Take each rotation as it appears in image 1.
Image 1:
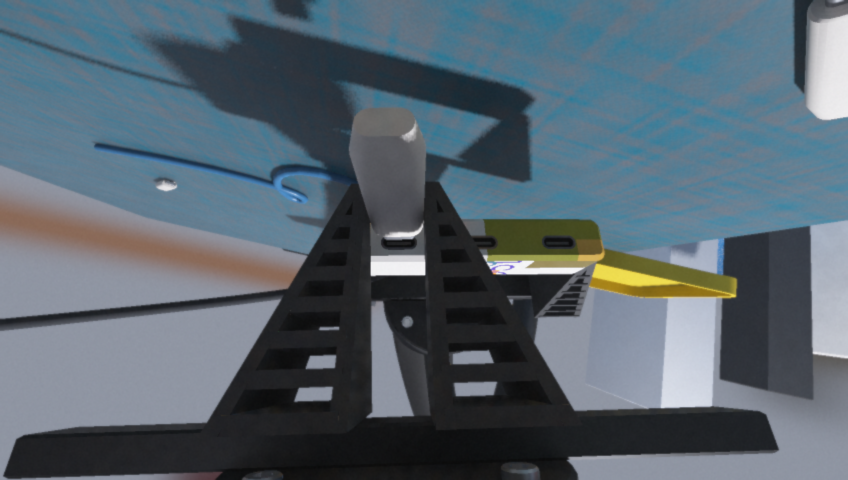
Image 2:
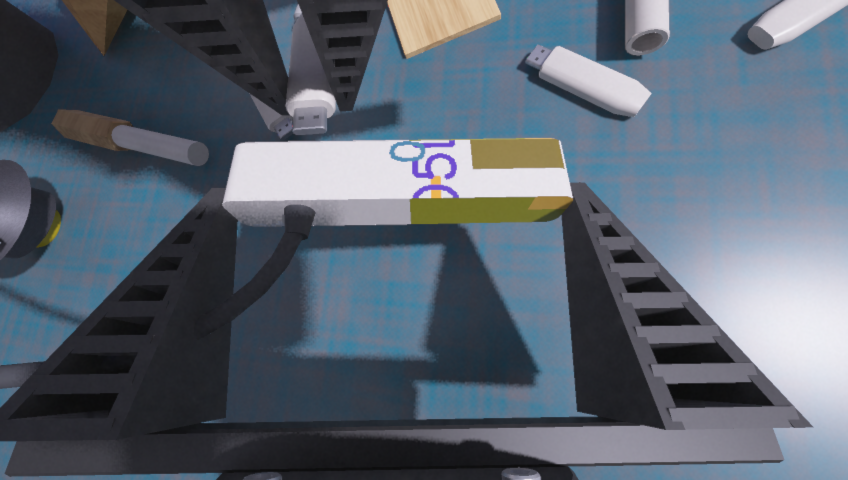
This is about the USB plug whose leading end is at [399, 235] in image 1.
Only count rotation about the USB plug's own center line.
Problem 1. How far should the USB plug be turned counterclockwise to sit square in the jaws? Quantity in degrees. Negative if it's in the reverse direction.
0.0
